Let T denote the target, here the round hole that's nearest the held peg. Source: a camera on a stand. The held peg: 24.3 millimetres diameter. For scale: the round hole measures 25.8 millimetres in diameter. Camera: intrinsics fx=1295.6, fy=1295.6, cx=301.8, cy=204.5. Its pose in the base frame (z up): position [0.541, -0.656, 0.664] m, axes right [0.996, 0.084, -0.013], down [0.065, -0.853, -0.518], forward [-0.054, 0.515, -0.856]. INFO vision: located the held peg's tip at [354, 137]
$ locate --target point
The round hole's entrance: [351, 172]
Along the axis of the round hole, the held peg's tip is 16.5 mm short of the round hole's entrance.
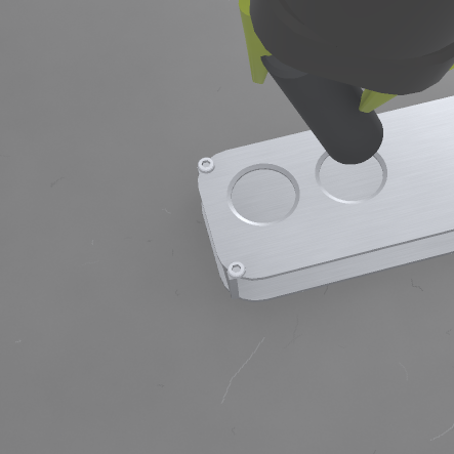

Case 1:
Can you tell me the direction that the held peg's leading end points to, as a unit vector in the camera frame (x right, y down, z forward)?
[0.28, 0.33, 0.90]

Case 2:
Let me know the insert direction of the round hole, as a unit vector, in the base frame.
[0.00, 0.00, -1.00]

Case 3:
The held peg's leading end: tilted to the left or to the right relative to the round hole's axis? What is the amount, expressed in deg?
15 deg right

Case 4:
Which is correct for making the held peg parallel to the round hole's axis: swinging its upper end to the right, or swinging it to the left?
right

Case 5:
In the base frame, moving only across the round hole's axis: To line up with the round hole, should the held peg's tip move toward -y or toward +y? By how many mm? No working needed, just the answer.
6 mm -y

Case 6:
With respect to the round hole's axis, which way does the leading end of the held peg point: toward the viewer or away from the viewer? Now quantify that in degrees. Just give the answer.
12 deg away

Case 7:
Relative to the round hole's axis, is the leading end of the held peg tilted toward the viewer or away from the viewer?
away

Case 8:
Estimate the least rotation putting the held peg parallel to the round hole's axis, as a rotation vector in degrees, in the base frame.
[-12, 15, 0]

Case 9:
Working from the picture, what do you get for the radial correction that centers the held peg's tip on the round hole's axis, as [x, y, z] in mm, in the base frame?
[-0.6, -5.8, 0.0]

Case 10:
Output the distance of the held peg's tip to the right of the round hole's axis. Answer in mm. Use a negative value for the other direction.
1

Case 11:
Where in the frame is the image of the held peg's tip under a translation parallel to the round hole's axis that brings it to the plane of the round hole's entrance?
[353, 160]

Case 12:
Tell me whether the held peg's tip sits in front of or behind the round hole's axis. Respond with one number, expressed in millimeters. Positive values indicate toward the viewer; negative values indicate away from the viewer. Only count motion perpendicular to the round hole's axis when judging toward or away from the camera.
-6

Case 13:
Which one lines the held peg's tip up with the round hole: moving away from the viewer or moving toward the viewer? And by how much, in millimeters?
6 mm toward
